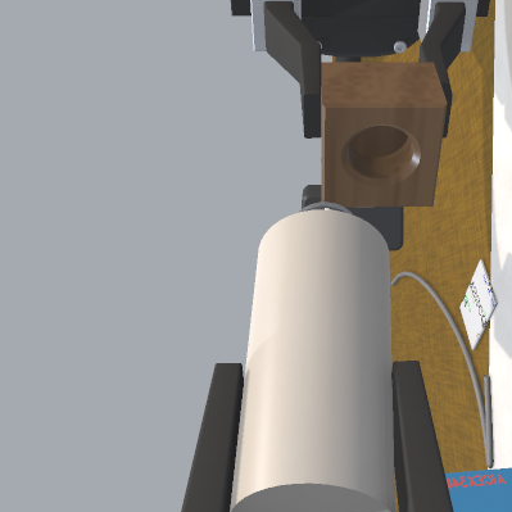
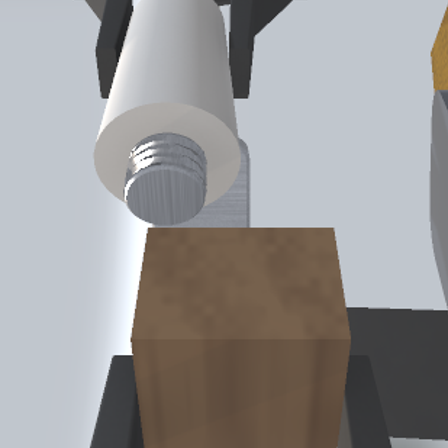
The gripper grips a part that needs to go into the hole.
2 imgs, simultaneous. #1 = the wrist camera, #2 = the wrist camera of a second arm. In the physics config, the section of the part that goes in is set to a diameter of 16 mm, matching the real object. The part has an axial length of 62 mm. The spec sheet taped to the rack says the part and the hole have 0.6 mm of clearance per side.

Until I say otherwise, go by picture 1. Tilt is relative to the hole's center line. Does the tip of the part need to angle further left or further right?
Further left
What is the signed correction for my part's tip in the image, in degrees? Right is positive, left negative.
-2°
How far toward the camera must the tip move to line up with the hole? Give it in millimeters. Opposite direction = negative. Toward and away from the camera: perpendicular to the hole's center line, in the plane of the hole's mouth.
7.6
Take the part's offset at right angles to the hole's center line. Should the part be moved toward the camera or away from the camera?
toward the camera
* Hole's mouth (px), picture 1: [380, 156]
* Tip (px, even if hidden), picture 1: [325, 224]
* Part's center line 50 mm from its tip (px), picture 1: [315, 440]
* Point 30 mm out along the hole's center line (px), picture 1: [393, 246]
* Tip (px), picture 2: [164, 198]
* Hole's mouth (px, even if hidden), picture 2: [239, 296]
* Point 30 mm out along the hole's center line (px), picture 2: [240, 176]
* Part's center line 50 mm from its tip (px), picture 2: [175, 52]
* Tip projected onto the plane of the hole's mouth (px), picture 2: [156, 262]
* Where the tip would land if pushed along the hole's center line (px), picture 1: [324, 183]
